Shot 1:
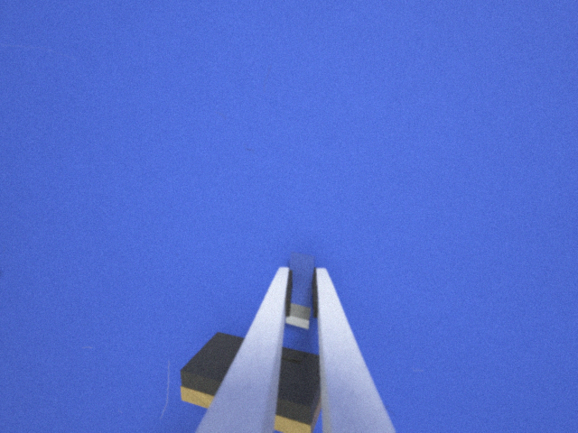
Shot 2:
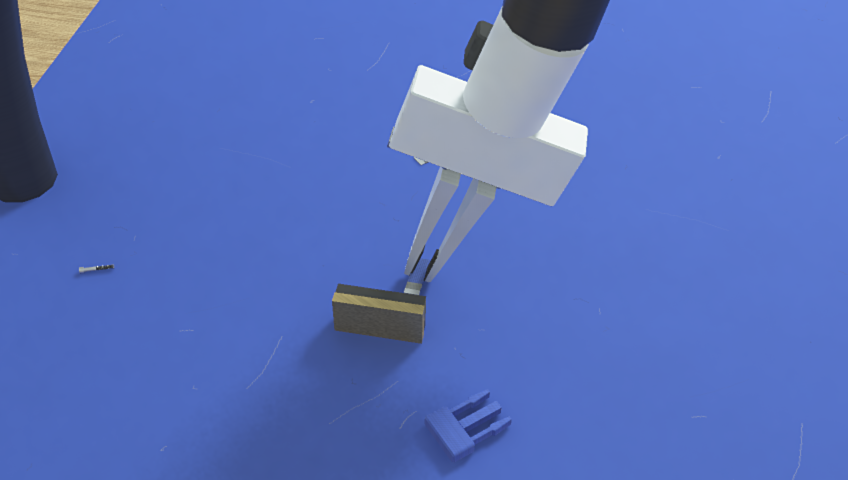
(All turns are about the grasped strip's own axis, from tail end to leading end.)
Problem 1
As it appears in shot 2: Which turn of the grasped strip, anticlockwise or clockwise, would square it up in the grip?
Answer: Clockwise
